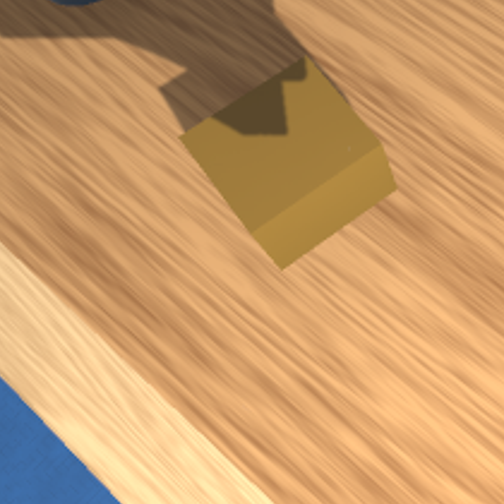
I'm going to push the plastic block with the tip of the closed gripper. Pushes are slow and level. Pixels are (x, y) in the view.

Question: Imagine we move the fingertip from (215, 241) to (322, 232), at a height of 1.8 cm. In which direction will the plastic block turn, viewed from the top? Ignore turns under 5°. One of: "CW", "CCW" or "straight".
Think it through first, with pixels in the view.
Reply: In the view, it goes mostly right.
The center of mass is at (293, 164). Projected to the push's height, it's at (296, 168).
The push's line passes below the center of mass.
Pushing right, below the center of mass, turns it counterclockwise.
Answer: CCW
